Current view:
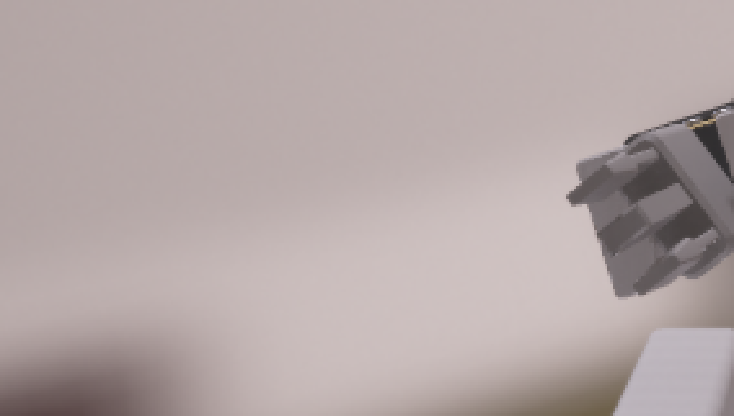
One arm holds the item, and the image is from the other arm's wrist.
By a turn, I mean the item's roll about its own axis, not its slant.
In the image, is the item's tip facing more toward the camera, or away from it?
Toward
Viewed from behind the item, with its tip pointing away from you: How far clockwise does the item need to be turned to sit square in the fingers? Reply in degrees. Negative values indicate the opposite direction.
-20.1
